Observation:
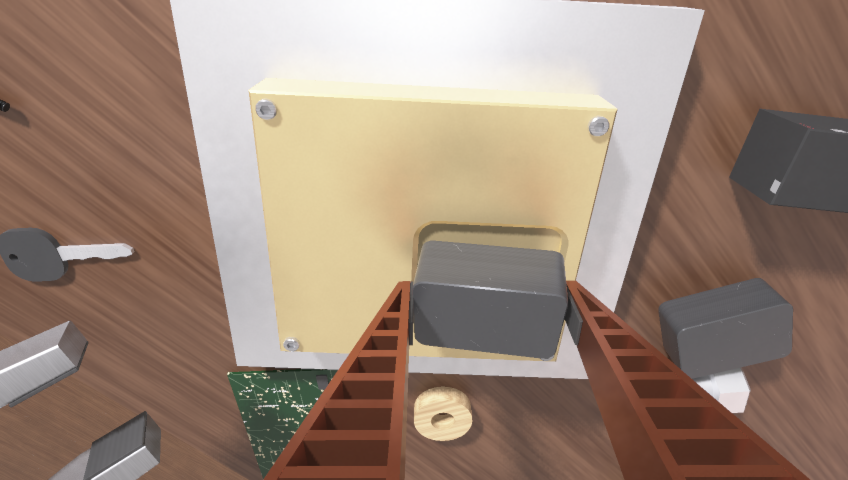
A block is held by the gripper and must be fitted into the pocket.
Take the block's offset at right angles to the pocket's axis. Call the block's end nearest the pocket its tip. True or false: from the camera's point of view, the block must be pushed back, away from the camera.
True
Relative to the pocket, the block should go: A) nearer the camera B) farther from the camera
B
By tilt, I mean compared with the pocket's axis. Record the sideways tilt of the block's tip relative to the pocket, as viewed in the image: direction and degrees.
Right, 11°
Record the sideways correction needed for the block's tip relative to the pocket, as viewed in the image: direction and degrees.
Left, 11°
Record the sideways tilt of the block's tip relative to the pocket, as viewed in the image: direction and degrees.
Right, 11°
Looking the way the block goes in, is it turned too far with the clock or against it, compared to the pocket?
Against it
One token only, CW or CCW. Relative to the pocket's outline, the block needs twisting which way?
CW
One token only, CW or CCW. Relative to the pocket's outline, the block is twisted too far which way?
CCW
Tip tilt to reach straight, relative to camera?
9° away from the camera.
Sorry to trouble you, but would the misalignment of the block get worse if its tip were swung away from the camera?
No
